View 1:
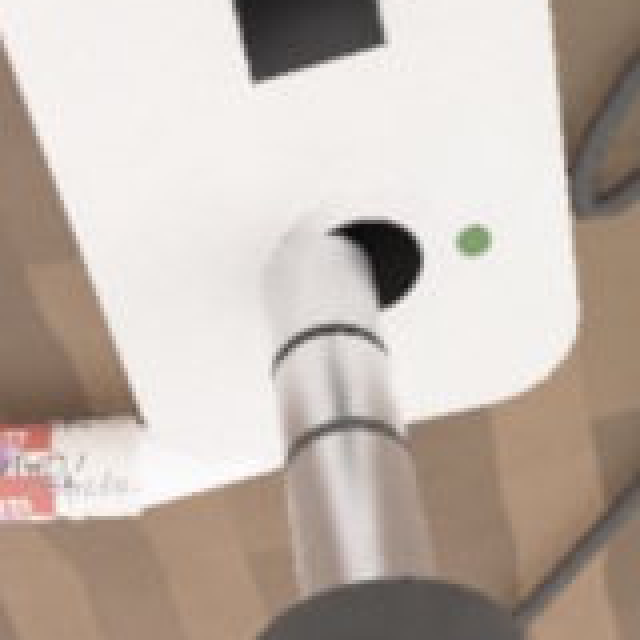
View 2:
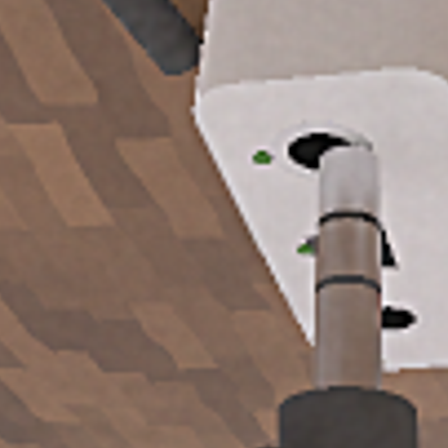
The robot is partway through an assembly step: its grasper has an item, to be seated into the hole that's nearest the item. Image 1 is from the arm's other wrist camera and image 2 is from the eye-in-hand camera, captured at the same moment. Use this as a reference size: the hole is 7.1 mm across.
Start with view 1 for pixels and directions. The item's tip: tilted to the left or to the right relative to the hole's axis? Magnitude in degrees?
1.0° right

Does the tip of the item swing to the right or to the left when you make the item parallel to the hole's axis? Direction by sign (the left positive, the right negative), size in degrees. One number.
1.0

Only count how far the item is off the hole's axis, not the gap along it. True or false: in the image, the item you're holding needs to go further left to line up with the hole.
False

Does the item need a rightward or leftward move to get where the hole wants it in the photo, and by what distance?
Rightward, 3 mm
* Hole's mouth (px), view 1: (362, 268)
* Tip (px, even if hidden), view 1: (312, 270)
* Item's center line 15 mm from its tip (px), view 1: (342, 443)
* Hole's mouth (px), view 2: (321, 152)
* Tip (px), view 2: (349, 156)
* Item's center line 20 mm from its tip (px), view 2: (348, 321)
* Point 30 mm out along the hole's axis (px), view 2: (310, 411)
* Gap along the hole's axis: 0 mm
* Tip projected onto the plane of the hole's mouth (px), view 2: (349, 154)
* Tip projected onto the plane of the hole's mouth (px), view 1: (312, 268)

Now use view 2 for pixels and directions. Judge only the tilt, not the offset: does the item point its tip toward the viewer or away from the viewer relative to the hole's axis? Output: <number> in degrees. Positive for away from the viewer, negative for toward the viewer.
0.9

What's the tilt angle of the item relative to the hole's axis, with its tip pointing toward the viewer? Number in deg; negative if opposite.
-0.9
